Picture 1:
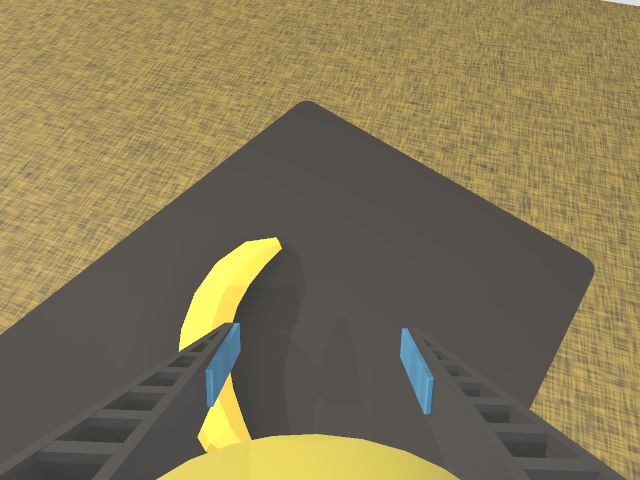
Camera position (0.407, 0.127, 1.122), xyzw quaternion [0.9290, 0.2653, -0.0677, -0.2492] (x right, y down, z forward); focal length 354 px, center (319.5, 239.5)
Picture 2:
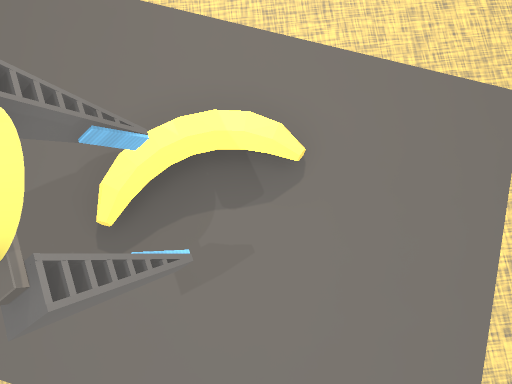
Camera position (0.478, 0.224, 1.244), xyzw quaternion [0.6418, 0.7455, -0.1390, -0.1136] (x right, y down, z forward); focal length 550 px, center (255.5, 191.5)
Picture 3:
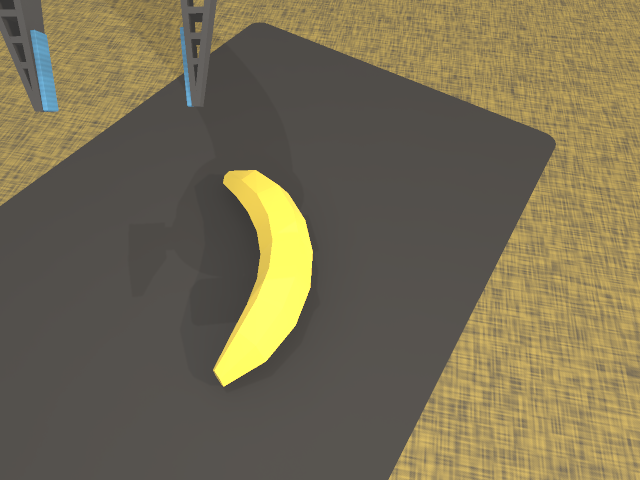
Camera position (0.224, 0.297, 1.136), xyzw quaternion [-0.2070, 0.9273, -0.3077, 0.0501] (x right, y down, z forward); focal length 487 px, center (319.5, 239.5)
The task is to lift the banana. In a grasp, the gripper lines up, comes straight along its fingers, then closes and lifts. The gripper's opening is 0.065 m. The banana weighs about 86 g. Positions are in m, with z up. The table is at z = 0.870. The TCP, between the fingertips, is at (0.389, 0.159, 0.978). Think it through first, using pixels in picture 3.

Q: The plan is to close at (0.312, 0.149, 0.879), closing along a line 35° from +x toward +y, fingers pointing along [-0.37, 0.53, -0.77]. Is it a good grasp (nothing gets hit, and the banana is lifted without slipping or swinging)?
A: Open fingertips: (224, 268) and (326, 254)
Their height above the table: 0.009 m
Way in: clear.
The fingers overlap it by 0.030 m from their tips.
Width at the pads: 0.034 m
Once gripped, the pads press on it about 10° from head-on.
Weight: about 86 g
Center of mass: (271, 254)
The pads can hold that.
Answer: Yes
